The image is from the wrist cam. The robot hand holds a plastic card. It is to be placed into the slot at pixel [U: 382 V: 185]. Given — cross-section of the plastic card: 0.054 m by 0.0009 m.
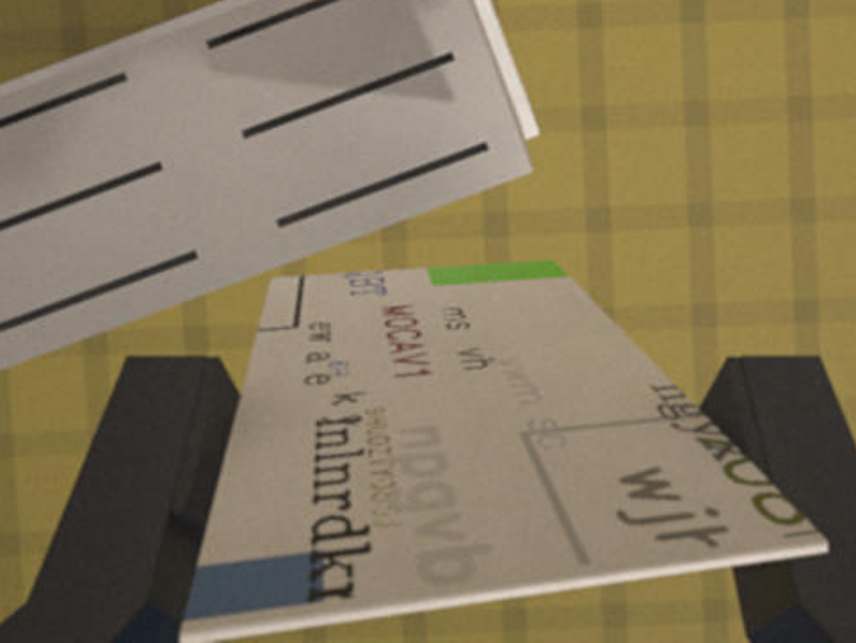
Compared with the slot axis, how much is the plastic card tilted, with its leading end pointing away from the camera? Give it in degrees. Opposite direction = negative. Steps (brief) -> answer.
Leading end at [416, 270]
50 mm back along its center line: [458, 389]
If it were straight, that would be at [386, 447]
The difference has a component of 68.3 px toward the camera
At about 7.72 px/mm, that's 68.3 / 7.72 = 8.8 mm
Its back end leans asin(8.8 / 50) = 10° that way, so its leading end points away from the camera
So: 10
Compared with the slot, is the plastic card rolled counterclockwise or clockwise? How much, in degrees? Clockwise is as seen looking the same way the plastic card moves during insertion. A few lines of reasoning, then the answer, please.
Across its leading end, its midline runs from [279, 279] to [546, 262]
Matched to the slot, that would run from [287, 330] to [537, 215]
So it's rolled about 21° clockwise
So: Clockwise, 21°
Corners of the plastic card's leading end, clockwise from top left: [279, 277], [546, 260], [546, 264], [279, 282]
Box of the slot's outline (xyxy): [275, 141, 489, 228]
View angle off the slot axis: 20°
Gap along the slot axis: 41.9 mm
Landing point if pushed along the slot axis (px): [429, 194]
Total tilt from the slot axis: 13°
